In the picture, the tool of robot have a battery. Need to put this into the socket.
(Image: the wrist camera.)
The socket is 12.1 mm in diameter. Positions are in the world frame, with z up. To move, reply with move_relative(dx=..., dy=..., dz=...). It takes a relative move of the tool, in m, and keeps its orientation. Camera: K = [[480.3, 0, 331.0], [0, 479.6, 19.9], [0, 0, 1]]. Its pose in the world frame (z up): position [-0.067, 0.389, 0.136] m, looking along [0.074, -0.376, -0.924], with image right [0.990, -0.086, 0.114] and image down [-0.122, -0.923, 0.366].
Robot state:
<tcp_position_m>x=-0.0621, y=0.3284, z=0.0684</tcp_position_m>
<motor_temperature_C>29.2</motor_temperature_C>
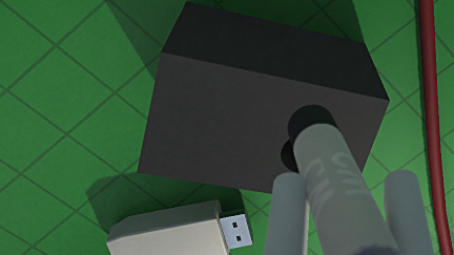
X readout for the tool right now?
-0.0621 m

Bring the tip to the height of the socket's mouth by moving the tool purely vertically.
move_relative(dx=0.0000, dy=0.0000, dz=-0.0104)
